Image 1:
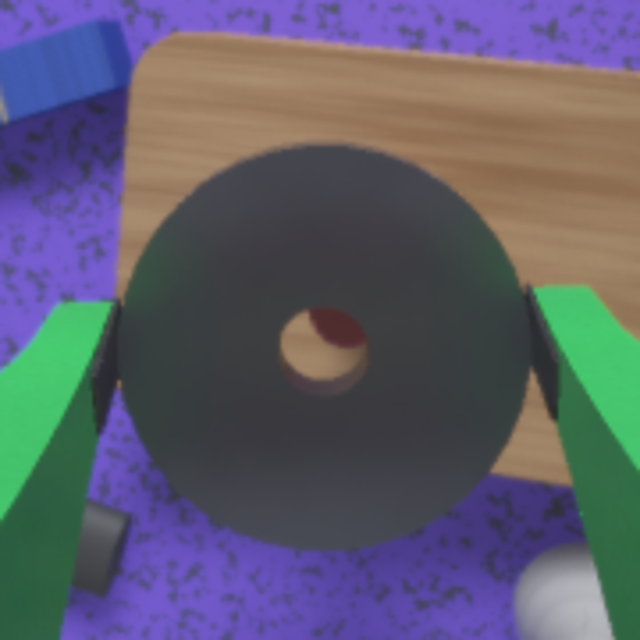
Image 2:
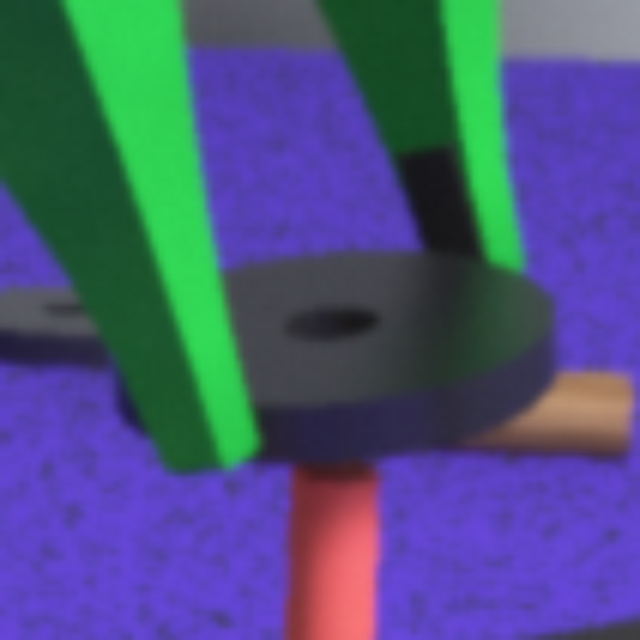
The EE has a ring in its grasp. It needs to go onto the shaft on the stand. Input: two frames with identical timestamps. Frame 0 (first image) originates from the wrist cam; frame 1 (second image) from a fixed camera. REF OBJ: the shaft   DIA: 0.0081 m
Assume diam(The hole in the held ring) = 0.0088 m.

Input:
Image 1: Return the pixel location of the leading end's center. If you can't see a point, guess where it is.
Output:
(323, 337)
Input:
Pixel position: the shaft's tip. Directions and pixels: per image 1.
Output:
(344, 313)
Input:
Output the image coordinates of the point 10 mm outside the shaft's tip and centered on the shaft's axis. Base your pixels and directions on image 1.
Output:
(327, 334)
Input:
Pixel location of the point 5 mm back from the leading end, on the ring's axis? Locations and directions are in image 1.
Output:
(323, 350)
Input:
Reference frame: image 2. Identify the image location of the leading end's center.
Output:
(335, 383)
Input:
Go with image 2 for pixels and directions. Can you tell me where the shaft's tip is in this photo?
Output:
(334, 466)
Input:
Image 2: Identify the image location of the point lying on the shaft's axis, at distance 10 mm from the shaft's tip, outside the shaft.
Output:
(339, 357)
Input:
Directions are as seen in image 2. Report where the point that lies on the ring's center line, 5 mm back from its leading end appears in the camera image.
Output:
(331, 331)
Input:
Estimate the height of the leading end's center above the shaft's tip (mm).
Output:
7.4
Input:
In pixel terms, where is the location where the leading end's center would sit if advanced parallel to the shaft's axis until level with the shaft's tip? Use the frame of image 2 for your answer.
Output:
(332, 463)
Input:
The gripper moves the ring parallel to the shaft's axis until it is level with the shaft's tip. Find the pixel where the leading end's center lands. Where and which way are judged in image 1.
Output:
(335, 320)
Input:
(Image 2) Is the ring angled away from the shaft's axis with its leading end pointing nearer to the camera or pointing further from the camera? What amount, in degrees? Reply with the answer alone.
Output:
9° further
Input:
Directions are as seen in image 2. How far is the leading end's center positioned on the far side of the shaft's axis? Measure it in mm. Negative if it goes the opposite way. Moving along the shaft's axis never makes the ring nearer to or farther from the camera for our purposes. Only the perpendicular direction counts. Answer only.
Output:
1.3
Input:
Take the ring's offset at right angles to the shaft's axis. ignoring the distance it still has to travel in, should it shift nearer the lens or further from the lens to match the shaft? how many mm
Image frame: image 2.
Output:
nearer the lens, 1.3 mm
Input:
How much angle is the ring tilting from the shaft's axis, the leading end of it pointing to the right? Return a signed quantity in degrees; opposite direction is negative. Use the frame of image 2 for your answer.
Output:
7
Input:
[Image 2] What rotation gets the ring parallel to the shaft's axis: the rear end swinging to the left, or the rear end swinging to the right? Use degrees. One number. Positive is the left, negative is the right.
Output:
-7
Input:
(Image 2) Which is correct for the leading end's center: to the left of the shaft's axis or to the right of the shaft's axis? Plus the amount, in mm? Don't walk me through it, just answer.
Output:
0.2 mm left
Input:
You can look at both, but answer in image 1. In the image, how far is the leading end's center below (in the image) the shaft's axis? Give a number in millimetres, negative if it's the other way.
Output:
0.9
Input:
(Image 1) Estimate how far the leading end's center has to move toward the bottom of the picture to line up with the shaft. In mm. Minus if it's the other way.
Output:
-0.9
